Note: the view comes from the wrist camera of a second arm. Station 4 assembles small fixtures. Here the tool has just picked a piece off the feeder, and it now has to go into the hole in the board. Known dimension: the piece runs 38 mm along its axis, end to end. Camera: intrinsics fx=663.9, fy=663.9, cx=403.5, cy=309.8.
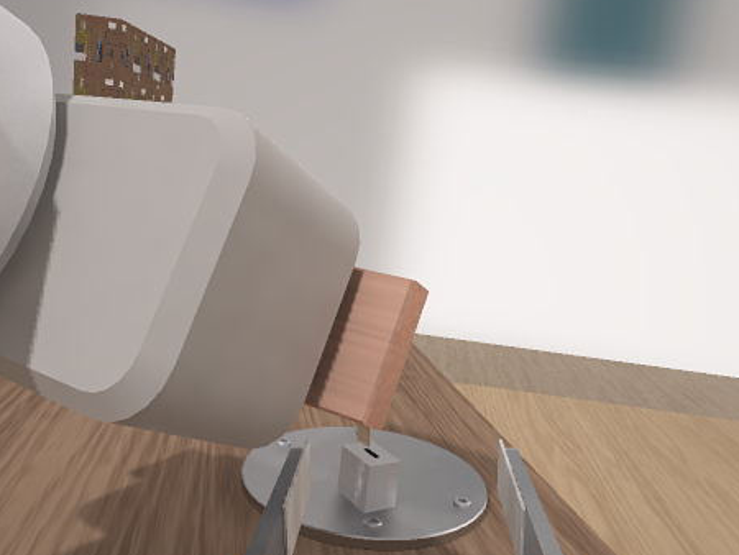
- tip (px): (363, 442)
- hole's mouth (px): (371, 453)
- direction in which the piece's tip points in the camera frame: [-0.05, 0.97, 0.23]
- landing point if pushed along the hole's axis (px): (362, 451)
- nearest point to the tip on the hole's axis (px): (372, 444)

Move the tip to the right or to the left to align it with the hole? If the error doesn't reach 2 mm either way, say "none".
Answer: right

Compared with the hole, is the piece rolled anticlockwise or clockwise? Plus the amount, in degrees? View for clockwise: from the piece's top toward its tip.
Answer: Hard to tell from this view: somewhere between 16° clockwise and 21° anticlockwise. I'd look again from closer, or from another side.

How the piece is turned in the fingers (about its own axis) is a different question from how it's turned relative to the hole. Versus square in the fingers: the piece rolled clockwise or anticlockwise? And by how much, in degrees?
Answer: Can't tell exactly from this view: somewhere between 28° clockwise and 10° anticlockwise. A closer look or another angle would help.

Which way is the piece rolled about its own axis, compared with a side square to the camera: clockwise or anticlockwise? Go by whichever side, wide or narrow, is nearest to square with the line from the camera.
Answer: anticlockwise

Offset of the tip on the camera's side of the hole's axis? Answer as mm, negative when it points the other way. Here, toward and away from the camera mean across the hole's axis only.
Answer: -1
